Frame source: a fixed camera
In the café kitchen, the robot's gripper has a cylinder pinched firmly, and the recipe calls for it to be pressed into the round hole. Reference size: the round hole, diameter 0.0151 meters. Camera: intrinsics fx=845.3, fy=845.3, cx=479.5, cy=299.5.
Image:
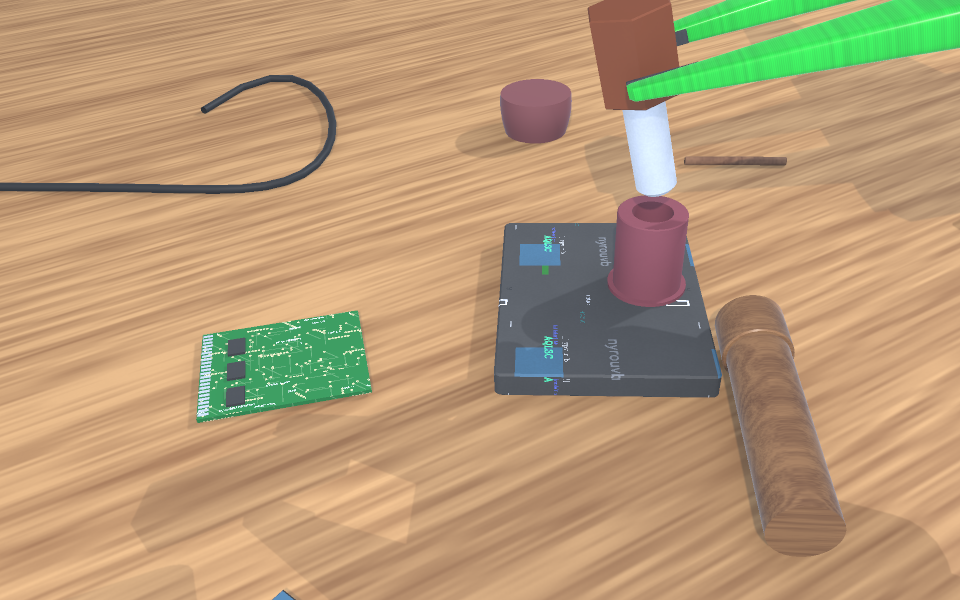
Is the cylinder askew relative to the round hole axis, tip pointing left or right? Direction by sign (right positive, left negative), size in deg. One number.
12
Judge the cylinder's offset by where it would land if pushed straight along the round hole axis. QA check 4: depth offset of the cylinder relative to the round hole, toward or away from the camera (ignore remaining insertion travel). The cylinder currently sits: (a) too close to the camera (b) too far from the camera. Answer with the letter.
a
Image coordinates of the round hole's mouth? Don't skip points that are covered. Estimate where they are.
(652, 211)
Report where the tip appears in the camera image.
(657, 189)
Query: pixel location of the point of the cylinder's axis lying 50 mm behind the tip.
(635, 53)
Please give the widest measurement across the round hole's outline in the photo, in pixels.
42 px
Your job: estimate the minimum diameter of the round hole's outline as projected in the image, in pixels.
21 px
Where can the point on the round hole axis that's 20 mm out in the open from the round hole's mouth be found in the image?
(657, 162)
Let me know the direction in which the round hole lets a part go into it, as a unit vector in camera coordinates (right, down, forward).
[0.04, 0.81, 0.59]
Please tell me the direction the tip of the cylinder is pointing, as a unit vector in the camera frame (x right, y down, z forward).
[0.25, 0.79, 0.56]
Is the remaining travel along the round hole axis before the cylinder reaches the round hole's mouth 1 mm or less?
No
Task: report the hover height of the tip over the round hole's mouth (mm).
12.5 mm
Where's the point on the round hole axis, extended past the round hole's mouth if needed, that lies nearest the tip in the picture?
(655, 181)
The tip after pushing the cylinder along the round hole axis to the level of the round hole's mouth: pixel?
(654, 219)
